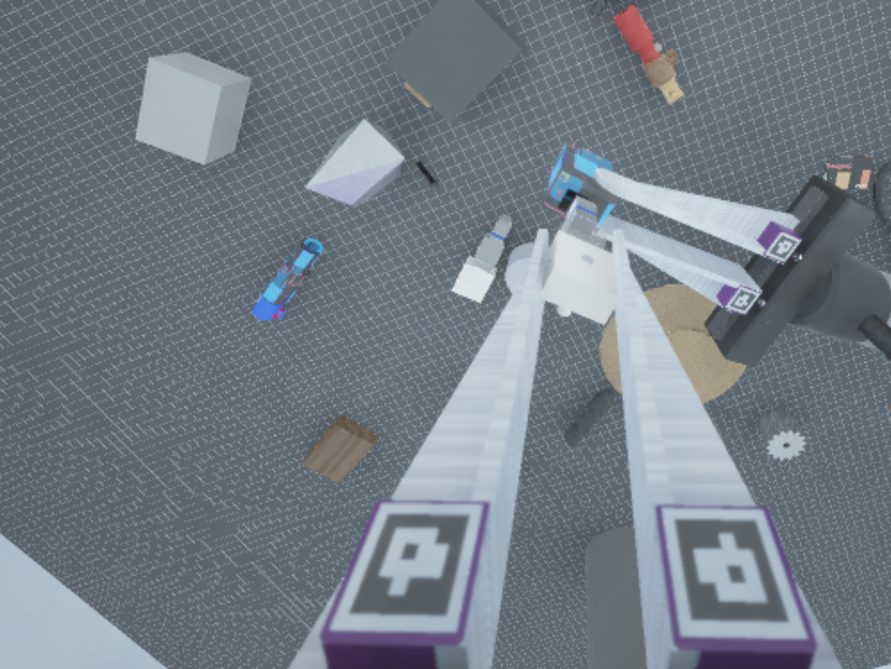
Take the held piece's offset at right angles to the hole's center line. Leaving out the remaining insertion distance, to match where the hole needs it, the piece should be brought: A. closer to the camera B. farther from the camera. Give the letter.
A

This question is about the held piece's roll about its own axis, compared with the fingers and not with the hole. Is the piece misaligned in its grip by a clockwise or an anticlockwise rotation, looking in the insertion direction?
Clockwise

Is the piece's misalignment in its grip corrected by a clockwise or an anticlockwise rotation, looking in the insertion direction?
Anticlockwise

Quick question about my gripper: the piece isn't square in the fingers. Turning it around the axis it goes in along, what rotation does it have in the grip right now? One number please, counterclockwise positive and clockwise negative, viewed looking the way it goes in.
-25°

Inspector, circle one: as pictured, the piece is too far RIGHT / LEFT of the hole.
Right

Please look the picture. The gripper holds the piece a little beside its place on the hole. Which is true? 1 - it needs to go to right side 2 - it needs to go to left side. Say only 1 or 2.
2
